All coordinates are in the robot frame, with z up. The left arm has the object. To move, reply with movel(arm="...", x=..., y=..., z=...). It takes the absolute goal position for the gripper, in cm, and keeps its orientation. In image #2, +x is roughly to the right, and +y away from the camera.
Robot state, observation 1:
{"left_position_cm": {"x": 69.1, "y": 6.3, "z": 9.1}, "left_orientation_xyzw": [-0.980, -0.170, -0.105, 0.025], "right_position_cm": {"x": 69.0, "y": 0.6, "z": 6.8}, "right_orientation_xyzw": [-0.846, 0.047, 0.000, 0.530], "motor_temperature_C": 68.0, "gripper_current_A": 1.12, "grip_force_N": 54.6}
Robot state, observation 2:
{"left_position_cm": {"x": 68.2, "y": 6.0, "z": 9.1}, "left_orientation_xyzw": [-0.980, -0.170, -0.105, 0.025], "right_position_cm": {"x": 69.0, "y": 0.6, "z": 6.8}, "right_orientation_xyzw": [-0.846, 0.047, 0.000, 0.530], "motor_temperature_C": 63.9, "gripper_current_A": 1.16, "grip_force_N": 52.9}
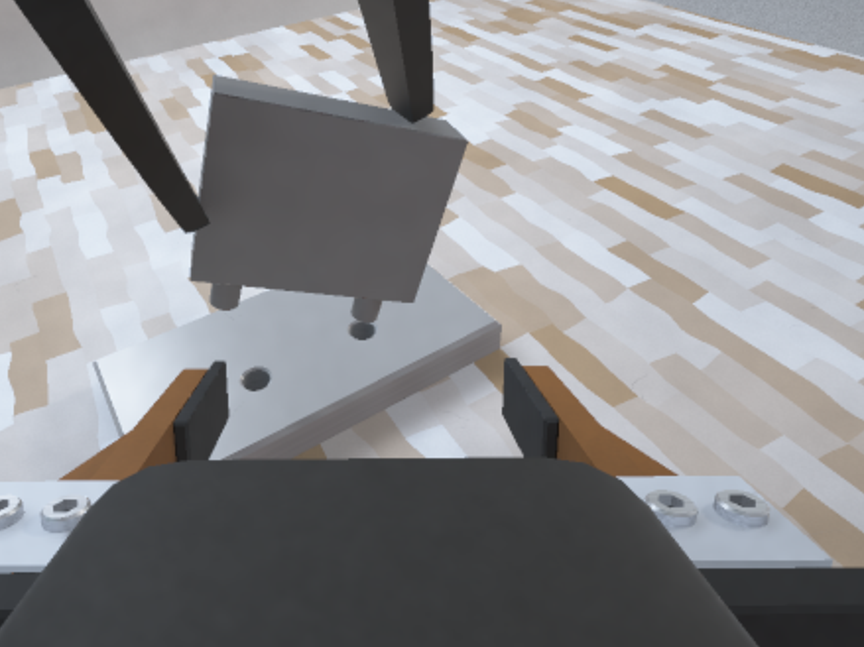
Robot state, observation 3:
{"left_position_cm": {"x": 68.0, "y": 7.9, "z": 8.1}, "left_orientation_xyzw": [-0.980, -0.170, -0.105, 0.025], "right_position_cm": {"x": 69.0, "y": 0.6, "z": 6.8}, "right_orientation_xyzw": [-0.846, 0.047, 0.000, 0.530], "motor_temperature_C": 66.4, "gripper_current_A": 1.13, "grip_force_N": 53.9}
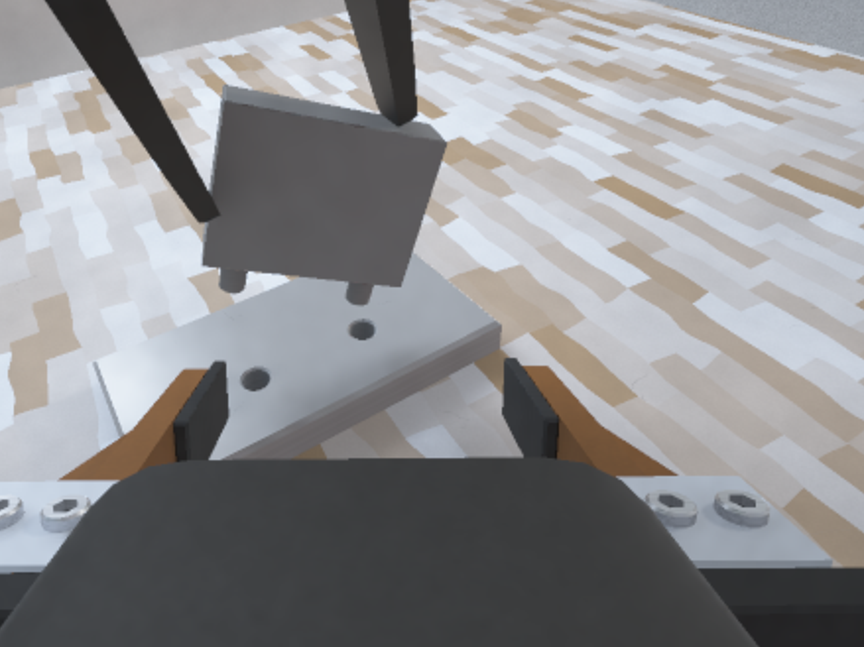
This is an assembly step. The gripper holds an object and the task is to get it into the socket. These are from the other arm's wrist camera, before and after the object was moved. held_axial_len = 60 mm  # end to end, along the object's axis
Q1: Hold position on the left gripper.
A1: movel(arm="left", x=68.0, y=7.9, z=8.1)
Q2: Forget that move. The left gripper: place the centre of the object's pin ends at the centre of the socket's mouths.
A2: movel(arm="left", x=68.2, y=7.5, z=5.8)
